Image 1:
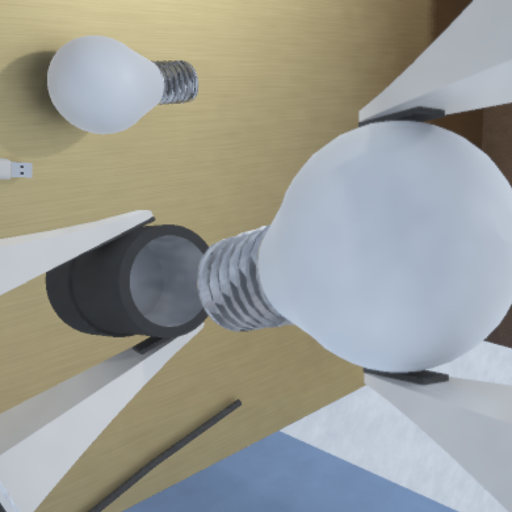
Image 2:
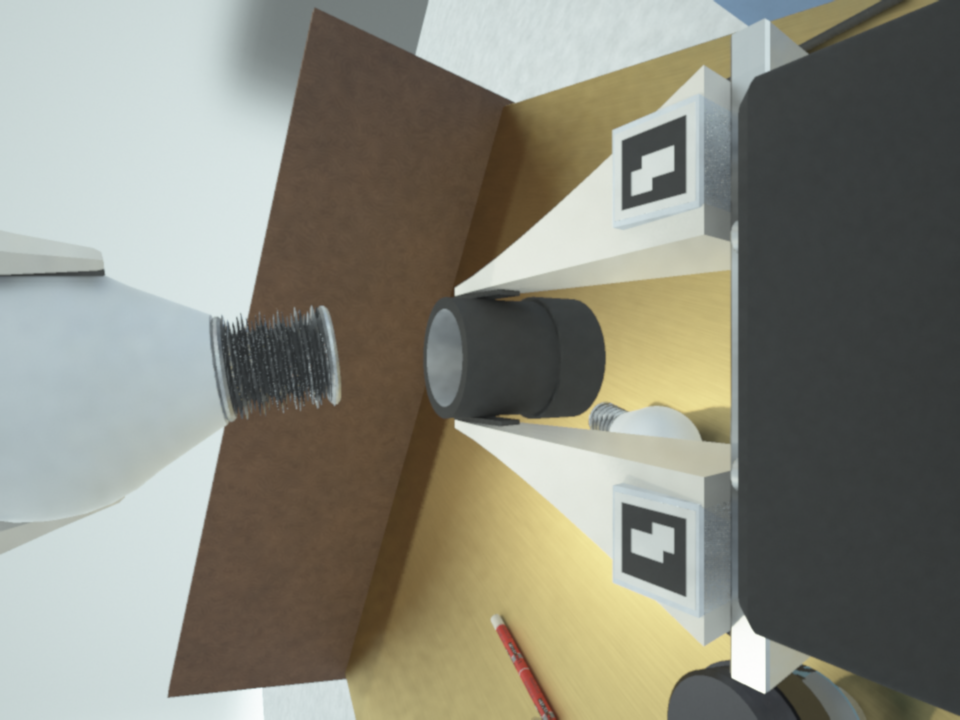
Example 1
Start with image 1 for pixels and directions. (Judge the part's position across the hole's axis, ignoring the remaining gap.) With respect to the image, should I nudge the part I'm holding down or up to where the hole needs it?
up
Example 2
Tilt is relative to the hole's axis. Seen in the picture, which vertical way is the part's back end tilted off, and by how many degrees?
Up, 9°
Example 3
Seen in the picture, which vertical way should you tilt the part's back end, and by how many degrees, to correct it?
Down, 9°
